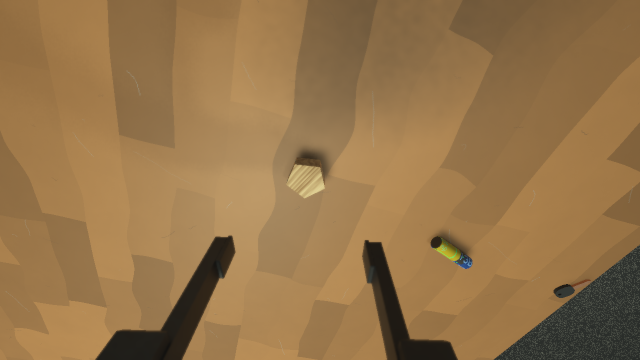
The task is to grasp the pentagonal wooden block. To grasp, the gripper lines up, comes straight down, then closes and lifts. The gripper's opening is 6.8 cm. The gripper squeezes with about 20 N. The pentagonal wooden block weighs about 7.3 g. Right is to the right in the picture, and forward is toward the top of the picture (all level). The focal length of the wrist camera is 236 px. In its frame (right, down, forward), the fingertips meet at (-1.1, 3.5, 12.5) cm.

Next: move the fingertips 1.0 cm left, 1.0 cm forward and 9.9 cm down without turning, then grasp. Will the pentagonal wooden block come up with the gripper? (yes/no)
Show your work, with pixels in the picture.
Open fingertips: (258, 154) and (336, 157)
Their height above the table: 0.5 cm
Way in: clear.
The fingers overlap it by 1.1 cm from their tips.
They only catch its edge, so the first finger pushes it aside.
Answer: no

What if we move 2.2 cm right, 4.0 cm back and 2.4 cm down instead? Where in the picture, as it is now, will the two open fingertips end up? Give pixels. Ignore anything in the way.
(287, 262) and (385, 265)

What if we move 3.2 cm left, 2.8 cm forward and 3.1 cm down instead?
(189, 169) and (304, 173)

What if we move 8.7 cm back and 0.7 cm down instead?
(258, 327) and (351, 330)

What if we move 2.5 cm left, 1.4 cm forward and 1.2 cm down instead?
(192, 207) and (316, 211)
